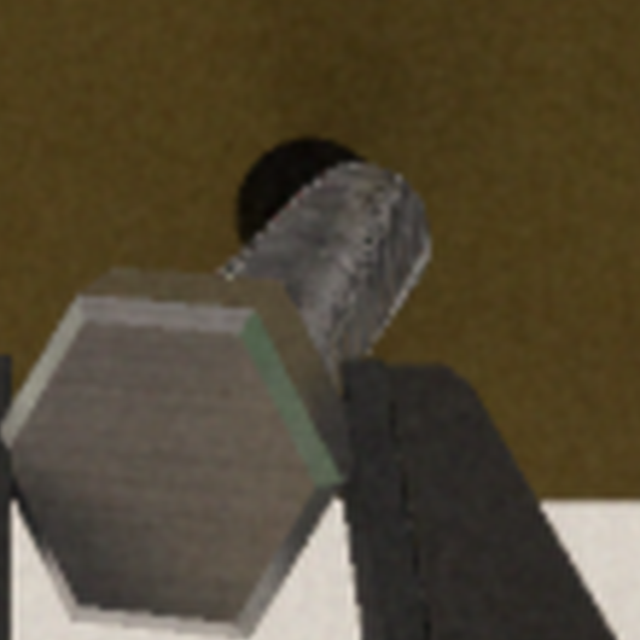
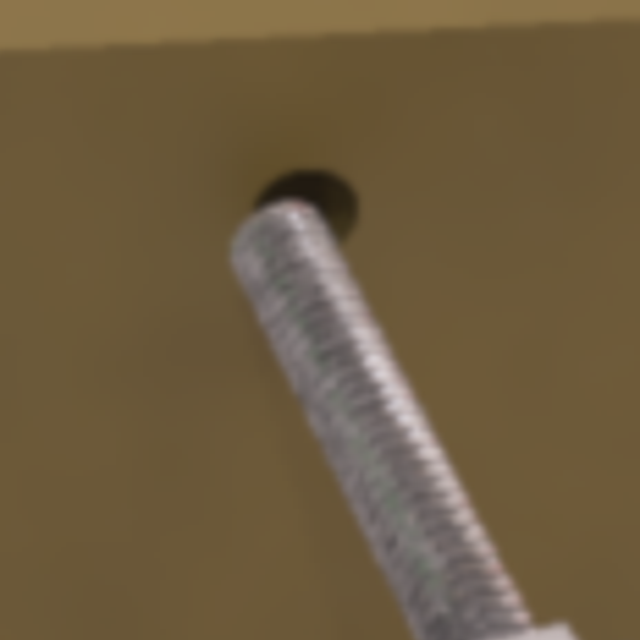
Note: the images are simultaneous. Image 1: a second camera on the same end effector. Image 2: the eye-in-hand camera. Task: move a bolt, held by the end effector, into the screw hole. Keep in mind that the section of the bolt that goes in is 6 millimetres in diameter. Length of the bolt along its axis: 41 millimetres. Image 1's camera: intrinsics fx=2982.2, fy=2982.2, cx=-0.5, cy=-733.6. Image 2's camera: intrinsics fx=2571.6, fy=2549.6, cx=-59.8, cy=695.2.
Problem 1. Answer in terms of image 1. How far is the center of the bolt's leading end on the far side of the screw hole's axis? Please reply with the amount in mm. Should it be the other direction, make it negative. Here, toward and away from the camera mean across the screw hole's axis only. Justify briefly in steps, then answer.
Image 1: leading end at (364, 232), screw hole at (310, 213)
Image 2: leading end at (274, 237), screw hole at (305, 213)
Let g be the gap along the axis, d the offset away from image 1's camera, and s the offset to the right in image 1
s ≈ 1.9 mm
In image 1 it looks 1.4 mm out along the axis: 0.32 g + 0.95 d - 0.02 s = 1.4
In image 2 it looks 1.1 mm out along the axis: 0.58 g - 0.8 d + 0.15 s = 1.1
Solving: g = 2.4 mm, d = 0.7 mm
=> 0.7
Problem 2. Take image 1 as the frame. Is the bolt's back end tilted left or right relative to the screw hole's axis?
left
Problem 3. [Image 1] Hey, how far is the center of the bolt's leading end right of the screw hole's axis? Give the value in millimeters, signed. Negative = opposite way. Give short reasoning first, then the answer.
Leading end at (364, 232), screw hole at (310, 213)
Gap along the axis ≈ 2.4 mm
Pushed straight in, it lands at (358, 214)
Its miss has a component of 44.7 px right
Scale that way ≈ 22.93 px/mm
Offset = 44.7 / 22.93 = 1.9 mm
=> 1.9
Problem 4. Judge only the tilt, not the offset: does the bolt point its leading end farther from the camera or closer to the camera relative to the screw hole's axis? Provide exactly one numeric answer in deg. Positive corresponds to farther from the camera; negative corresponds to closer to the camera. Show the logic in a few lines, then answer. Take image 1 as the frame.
Leading end at (364, 232)
30 mm back along its center line: (231, 385)
If it were straight, that would be at (474, 533)
The difference has a component of 200.8 px closer to the camera
At about 30.25 px/mm, that's 200.8 / 30.25 = 6.6 mm
Its back end leans asin(6.6 / 30) = 13° that way, so its leading end points farther from the camera
=> 13
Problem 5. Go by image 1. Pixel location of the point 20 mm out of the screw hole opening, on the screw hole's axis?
(365, 388)
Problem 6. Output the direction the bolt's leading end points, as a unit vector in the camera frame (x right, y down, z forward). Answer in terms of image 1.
[0.26, 0.14, 0.95]
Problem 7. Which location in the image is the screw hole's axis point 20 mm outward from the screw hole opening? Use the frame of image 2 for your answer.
(335, 418)
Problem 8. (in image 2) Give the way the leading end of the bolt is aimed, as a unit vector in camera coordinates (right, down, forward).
[-0.26, -0.77, 0.58]
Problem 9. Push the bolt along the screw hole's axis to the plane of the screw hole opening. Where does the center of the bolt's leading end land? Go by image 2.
(271, 215)
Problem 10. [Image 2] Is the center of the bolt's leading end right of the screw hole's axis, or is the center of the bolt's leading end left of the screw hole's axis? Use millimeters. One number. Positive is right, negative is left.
-2.0
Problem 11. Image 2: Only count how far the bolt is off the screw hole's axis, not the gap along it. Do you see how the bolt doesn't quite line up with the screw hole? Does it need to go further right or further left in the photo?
It needs to go further right.
